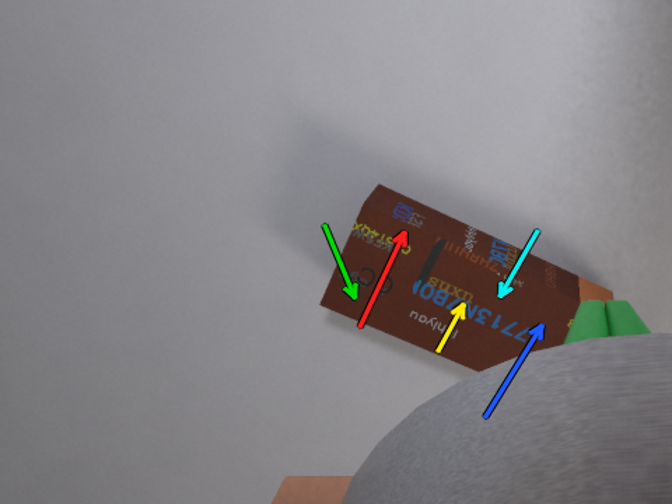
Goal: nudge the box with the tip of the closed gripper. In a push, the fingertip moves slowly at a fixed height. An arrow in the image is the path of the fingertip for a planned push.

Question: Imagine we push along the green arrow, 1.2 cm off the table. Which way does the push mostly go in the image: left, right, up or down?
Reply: down

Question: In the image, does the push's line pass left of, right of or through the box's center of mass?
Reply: Left of it

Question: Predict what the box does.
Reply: It slides, and turns counterclockwise by about 20° (seen from above).
